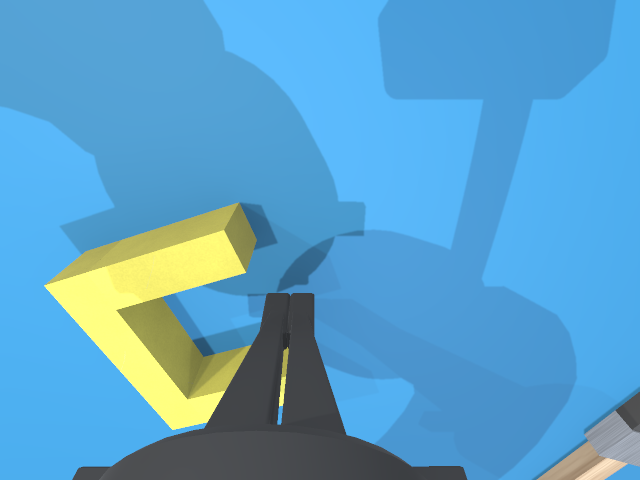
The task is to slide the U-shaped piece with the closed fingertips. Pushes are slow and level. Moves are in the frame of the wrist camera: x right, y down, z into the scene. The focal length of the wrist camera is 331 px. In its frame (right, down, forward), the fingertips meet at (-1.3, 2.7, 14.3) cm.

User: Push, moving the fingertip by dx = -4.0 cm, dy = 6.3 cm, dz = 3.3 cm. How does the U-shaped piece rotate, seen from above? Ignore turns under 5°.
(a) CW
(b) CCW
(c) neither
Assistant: a

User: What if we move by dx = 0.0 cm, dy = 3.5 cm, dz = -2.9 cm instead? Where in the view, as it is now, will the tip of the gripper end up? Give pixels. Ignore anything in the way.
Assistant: (283, 417)

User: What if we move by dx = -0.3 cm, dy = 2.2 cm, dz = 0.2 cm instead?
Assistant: (284, 350)
